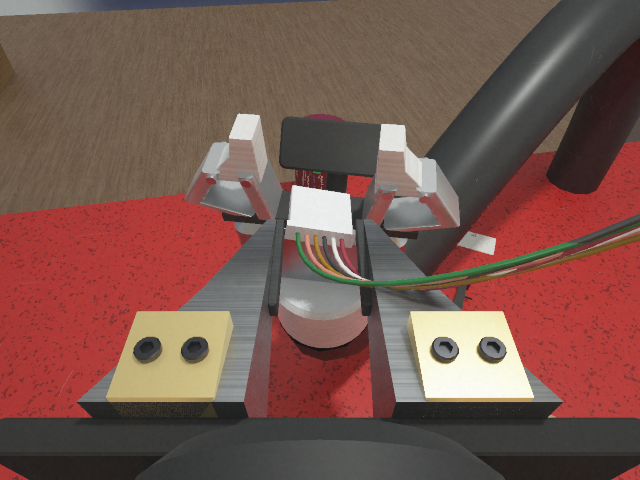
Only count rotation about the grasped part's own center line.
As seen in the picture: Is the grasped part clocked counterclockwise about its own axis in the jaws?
No
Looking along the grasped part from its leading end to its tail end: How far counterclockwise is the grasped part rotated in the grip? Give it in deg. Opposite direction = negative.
11
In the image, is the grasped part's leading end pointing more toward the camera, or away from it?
Away
